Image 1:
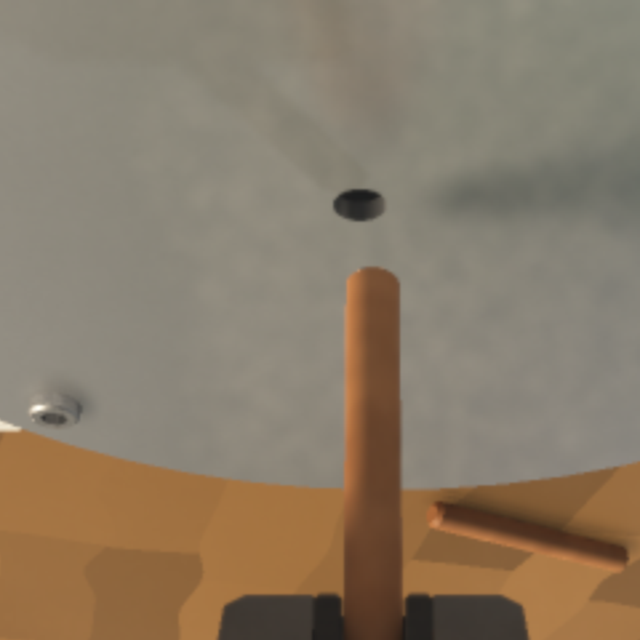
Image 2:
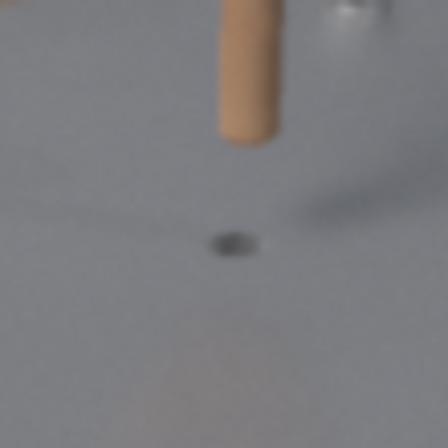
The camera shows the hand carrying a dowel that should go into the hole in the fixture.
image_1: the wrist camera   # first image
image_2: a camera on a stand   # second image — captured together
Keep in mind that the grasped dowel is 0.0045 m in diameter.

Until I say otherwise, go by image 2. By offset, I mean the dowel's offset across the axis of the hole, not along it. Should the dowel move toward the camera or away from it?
toward
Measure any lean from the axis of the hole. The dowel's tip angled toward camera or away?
toward
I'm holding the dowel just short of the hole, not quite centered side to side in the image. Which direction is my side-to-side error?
Rightward.
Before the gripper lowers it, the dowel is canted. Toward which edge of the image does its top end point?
Left
